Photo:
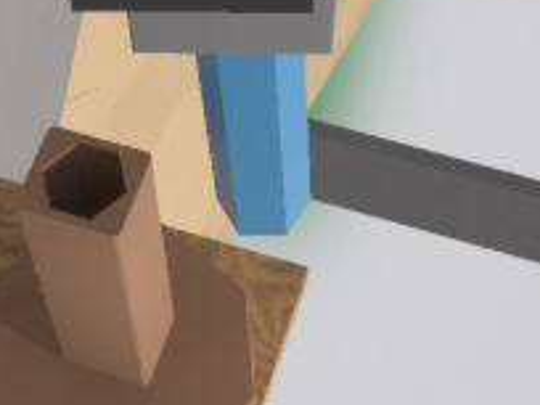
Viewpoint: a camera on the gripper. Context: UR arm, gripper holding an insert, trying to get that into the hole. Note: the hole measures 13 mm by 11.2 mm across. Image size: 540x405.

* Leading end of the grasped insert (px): (263, 199)
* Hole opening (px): (83, 180)
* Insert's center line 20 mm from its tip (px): (256, 120)
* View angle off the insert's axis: 29 degrees
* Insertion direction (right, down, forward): [0.04, 0.51, 0.86]
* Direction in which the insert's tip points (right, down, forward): [0.08, 0.52, 0.85]
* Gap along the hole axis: 6.8 mm
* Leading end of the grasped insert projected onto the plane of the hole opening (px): (263, 222)
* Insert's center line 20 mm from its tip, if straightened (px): (262, 122)

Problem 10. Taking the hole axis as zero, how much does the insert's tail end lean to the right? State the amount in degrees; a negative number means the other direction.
-2

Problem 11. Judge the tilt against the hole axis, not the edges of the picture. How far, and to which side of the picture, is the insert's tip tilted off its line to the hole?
2° to the right

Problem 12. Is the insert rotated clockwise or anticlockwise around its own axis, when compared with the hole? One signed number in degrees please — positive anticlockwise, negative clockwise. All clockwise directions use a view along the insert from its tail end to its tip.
17

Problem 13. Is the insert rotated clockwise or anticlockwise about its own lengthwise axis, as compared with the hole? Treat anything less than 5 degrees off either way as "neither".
Anticlockwise

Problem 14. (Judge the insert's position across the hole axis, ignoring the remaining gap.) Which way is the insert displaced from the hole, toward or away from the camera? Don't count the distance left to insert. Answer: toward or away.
toward

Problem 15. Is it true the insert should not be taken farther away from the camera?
No

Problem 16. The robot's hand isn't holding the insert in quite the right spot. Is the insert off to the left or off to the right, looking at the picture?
It's off to the right.

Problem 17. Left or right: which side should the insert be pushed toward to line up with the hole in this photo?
left
